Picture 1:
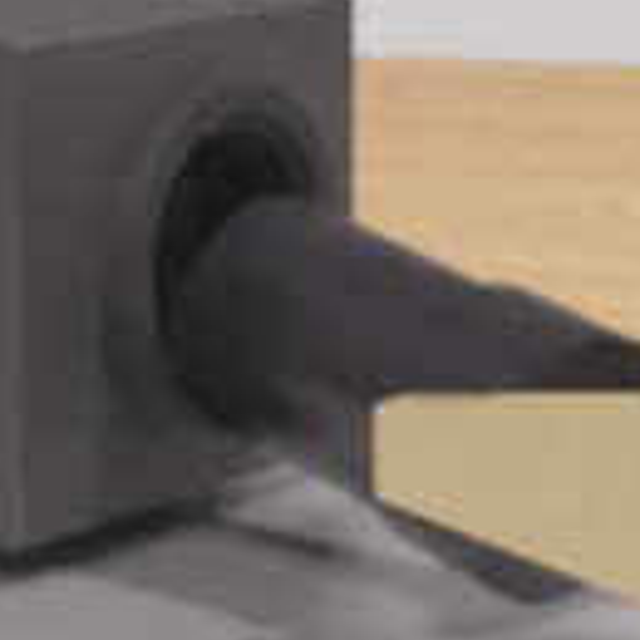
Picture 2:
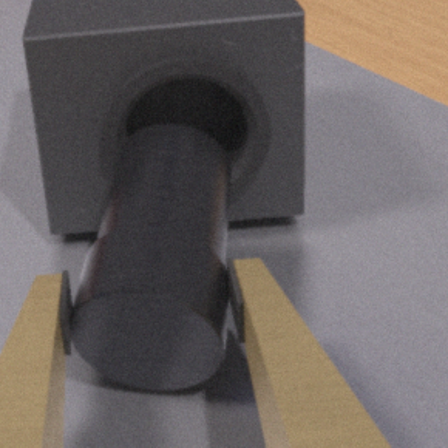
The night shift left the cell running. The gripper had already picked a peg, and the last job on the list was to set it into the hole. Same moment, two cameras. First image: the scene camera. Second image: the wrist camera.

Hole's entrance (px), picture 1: x=240, y=257
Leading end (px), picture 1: x=261, y=309
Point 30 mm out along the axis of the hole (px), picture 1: x=450, y=283
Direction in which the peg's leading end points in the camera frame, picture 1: [-0.64, -0.22, 0.74]
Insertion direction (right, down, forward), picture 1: [-0.80, -0.01, 0.60]
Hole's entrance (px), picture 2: x=186, y=138
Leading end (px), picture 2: x=174, y=168
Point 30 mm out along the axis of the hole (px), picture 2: x=200, y=201
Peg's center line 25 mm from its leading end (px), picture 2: x=161, y=242
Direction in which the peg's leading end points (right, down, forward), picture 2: [0.19, -0.58, 0.79]
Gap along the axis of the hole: 5.9 mm
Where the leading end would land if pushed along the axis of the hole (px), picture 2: x=172, y=157
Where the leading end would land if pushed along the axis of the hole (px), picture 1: x=221, y=303

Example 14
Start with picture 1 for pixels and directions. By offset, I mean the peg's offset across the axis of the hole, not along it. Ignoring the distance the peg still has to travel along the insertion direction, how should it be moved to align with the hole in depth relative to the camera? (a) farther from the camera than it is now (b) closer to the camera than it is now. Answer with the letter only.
a

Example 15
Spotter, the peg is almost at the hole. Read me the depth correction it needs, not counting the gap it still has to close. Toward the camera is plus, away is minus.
-2.9 mm

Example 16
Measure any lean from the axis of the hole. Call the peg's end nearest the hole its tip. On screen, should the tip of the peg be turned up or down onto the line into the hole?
down

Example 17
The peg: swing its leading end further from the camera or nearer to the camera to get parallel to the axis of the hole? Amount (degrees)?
9° nearer

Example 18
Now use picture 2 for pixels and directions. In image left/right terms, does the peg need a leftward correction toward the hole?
No

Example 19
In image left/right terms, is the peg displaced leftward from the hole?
Yes
